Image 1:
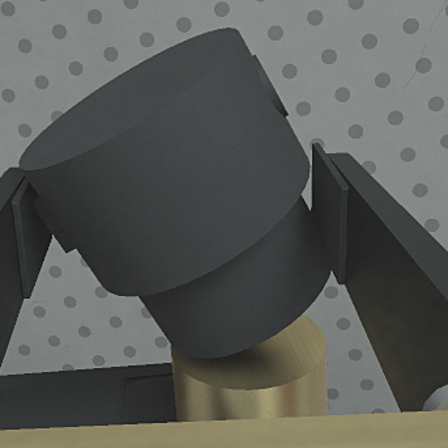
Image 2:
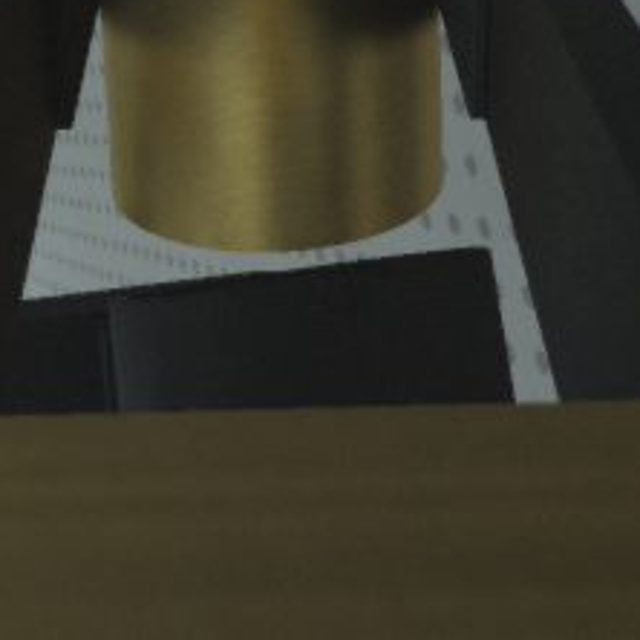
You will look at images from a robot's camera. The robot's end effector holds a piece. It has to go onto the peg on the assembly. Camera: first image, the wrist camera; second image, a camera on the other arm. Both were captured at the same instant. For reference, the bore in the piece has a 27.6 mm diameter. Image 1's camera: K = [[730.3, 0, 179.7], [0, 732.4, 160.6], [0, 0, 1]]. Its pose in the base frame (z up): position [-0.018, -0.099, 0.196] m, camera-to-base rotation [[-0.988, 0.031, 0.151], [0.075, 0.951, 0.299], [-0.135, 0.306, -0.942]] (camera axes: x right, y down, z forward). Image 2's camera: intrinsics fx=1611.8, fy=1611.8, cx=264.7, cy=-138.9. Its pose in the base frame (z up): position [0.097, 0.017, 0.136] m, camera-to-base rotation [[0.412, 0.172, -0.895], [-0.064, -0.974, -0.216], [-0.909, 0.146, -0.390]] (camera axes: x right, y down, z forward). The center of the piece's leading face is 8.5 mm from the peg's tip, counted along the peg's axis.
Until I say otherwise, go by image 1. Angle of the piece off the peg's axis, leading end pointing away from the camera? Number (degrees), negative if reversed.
3
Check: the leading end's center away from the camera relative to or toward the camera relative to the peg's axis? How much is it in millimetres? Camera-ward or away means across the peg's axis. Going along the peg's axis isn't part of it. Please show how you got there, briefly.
Image 1: leading end at (248, 291), peg at (247, 342)
Image 2: leading end at (298, 272), peg at (277, 178)
Let g be the gap along the axis, d the offset away from image 1's camera, and s the offset to the right in image 1
s ≈ 0.6 mm
In image 1 it looks 8.0 mm out along the axis: 0.84 g + 0.54 d = 8.0
In image 2 it looks 1.3 mm across the axis (right is positive): 0.94 d - 0.33 s = 1.3
Solving: g = 8.5 mm, d = 1.6 mm
=> Away, 1.6 mm
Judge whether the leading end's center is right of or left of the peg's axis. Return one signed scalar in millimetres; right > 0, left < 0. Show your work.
Leading end at (248, 291), peg at (247, 342)
Gap along the axis ≈ 8.5 mm
Pushed straight on, it lands at (250, 336)
Its miss has a component of 3.8 px right
Scale that way ≈ 6.03 px/mm
Offset = 3.8 / 6.03 = 0.6 mm
=> 0.6
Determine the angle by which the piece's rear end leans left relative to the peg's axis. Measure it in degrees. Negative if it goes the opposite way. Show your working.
Leading end at (248, 291)
30 mm back along its center line: (155, 140)
If it were straight, that would be at (238, 114)
The difference has a component of 84.7 px left
At about 6.61 px/mm, that's 84.7 / 6.61 = 12.8 mm
Its rear end leans asin(12.8 / 30) = 25° that way, so its leading end points right
=> 25
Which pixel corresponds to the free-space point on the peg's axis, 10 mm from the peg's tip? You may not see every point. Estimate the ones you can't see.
(244, 288)
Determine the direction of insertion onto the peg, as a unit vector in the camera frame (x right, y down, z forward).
[0.08, 0.94, 0.32]
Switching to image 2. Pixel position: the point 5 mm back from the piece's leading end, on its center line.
(307, 337)
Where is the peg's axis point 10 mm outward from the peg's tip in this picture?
(283, 297)
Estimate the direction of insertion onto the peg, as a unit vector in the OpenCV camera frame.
[-0.04, -0.98, -0.21]
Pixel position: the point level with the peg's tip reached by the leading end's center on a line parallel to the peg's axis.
(294, 172)
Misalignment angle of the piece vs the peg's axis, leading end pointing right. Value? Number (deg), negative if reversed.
-5
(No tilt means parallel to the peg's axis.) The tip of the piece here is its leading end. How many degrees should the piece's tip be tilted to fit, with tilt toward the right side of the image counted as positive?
5°
